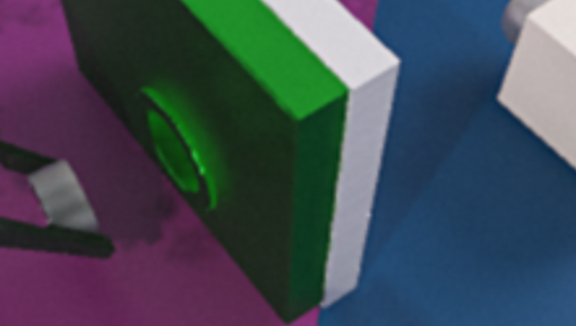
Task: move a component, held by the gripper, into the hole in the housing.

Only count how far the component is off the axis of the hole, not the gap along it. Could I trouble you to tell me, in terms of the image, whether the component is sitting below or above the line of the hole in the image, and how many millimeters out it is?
Above, 1 mm
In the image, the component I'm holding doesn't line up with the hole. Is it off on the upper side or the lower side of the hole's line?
upper
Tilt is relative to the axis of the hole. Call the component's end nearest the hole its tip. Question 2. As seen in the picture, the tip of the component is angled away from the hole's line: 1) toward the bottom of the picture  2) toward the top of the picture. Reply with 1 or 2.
1
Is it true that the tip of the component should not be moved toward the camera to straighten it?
Yes
